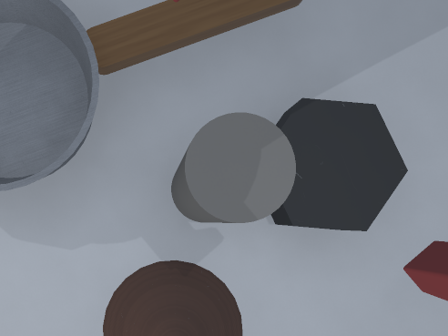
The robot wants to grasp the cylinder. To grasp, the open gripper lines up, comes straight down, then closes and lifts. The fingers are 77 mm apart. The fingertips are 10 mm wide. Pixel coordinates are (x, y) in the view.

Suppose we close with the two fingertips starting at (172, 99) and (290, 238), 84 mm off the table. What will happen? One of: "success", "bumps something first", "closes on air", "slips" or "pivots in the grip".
success
